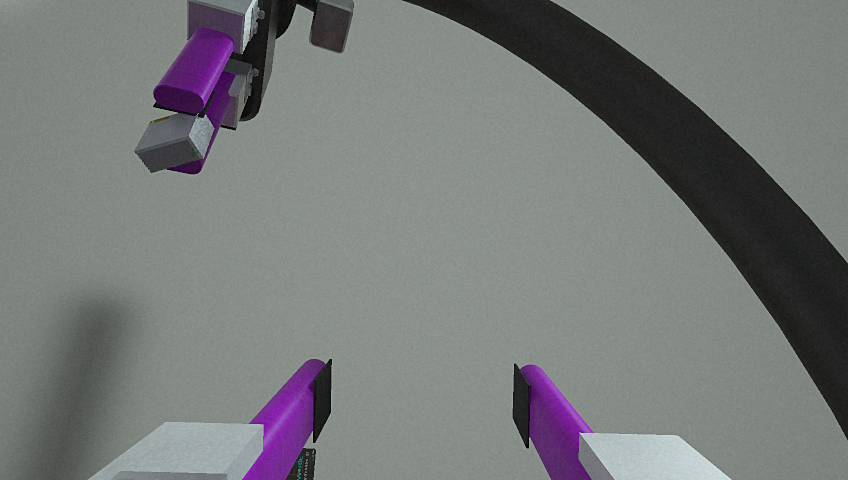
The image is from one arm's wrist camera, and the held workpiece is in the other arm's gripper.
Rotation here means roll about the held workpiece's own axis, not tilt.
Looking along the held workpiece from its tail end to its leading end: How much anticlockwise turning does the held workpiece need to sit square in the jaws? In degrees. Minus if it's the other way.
+31

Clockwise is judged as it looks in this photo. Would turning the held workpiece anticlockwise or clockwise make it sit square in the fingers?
clockwise

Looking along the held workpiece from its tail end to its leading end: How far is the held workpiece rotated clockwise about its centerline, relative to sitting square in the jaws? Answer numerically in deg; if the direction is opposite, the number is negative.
+31

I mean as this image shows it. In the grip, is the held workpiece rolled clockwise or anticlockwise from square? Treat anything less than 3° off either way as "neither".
anticlockwise
